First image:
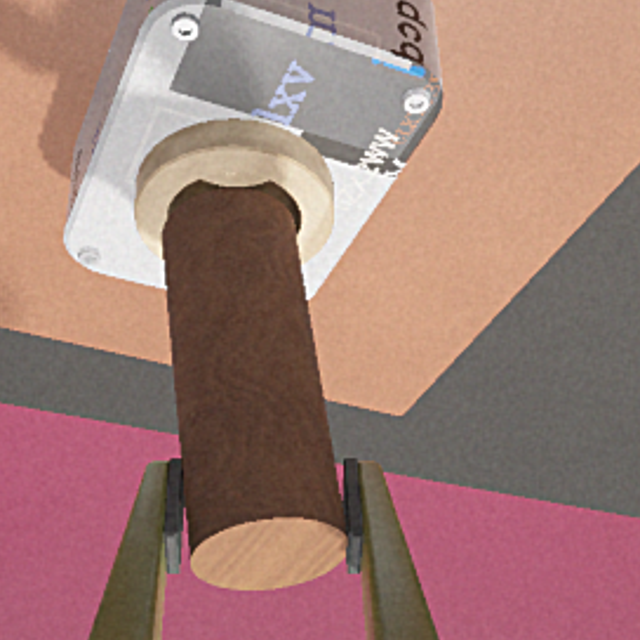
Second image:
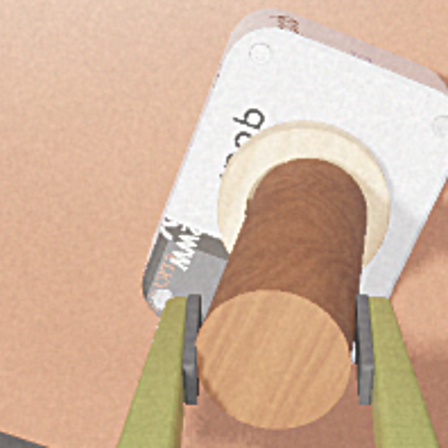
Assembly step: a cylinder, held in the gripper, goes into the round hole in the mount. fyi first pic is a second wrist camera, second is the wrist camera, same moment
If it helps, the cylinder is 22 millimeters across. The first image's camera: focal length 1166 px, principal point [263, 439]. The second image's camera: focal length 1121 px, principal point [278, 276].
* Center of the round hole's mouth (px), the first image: [234, 221]
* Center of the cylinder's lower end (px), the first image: [228, 235]
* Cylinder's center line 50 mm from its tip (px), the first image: [263, 505]
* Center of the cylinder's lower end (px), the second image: [309, 214]
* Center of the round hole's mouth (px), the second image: [303, 213]
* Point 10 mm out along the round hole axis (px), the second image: [304, 232]
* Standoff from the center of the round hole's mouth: 2.4 mm
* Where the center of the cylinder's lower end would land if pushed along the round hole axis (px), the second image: [308, 209]
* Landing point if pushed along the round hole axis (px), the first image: [228, 224]
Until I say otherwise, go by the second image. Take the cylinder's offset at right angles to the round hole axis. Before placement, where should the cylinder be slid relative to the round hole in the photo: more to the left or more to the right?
It should be slid more to the left.
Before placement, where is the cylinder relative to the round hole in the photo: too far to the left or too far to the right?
It's too far to the right.
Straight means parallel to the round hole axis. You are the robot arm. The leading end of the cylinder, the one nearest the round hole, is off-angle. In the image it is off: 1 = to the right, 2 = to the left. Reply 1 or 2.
1
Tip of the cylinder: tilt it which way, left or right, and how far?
7° to the left
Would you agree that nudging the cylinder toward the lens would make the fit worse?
Yes
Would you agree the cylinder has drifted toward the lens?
Yes
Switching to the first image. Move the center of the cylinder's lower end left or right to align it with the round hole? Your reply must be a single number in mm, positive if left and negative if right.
-0.9
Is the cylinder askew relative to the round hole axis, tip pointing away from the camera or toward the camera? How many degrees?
Away, 1 deg
